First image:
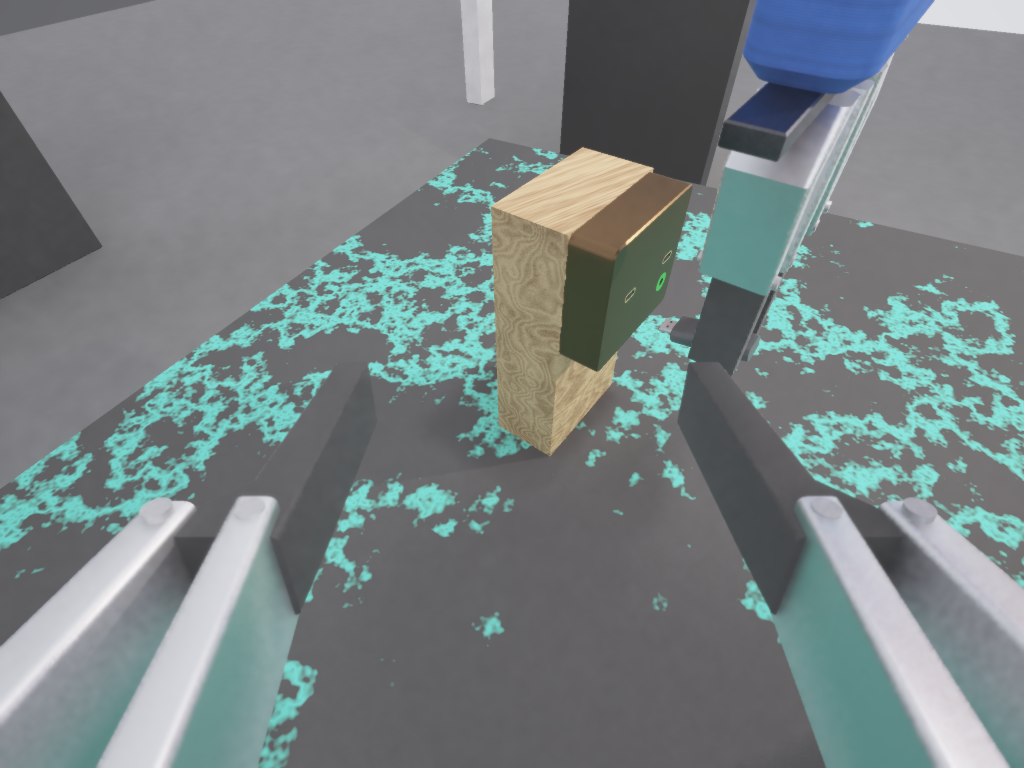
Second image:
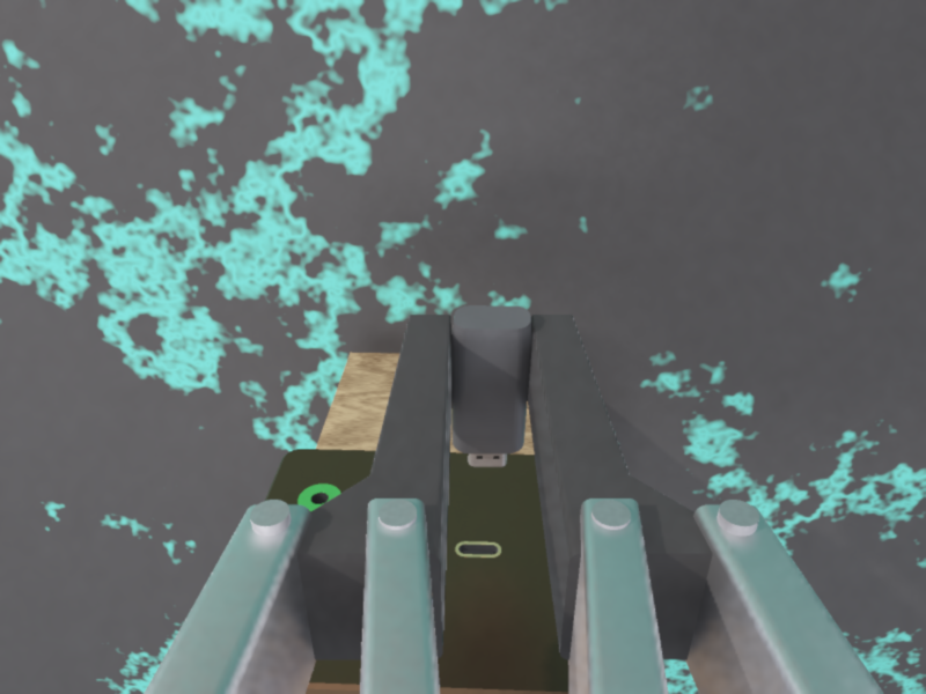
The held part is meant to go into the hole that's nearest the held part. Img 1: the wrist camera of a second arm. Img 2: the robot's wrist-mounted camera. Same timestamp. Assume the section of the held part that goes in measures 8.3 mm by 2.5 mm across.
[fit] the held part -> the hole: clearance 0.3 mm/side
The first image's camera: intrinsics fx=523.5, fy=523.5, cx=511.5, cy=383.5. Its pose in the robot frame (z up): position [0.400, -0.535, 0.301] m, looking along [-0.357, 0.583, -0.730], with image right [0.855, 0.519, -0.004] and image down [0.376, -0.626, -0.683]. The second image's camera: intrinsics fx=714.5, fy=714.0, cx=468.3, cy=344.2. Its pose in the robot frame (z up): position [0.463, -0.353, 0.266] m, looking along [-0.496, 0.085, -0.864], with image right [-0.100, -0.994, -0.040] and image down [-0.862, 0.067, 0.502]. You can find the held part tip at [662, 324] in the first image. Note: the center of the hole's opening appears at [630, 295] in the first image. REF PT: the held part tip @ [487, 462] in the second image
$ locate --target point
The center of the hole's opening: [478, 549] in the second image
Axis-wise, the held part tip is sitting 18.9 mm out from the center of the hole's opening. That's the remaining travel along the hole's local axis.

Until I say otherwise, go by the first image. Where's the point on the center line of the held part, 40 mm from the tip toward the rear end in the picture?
[752, 348]
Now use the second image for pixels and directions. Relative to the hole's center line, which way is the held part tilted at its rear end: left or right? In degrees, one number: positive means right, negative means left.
1
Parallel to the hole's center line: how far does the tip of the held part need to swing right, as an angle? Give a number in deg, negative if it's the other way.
1
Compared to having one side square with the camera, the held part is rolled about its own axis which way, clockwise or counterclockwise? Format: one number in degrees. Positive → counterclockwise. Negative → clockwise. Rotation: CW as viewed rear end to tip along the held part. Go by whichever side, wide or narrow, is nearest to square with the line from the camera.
3
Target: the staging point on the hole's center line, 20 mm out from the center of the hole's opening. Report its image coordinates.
[479, 480]
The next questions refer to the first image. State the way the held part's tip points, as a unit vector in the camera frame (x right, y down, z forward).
[-0.78, -0.31, 0.55]
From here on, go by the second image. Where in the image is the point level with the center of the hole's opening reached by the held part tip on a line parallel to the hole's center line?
[486, 526]
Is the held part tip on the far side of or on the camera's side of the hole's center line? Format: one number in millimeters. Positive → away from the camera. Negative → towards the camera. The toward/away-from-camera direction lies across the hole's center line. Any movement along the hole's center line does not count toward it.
7.1
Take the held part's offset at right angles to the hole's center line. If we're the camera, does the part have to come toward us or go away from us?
toward us
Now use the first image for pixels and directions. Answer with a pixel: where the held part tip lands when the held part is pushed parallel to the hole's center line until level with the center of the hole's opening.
[626, 309]
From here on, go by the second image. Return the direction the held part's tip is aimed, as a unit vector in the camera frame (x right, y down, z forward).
[0.00, 0.76, 0.66]
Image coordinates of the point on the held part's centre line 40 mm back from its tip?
[492, 320]
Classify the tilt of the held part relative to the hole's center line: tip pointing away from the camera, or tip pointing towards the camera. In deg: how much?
away, 11 deg
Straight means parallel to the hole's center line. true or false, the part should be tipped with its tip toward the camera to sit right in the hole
true
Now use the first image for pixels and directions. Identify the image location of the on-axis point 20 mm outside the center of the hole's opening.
[669, 311]
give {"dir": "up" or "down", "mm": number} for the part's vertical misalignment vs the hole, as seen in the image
{"dir": "down", "mm": 6.6}
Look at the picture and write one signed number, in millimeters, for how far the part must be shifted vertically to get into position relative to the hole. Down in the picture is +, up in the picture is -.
-6.6 mm
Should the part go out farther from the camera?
No
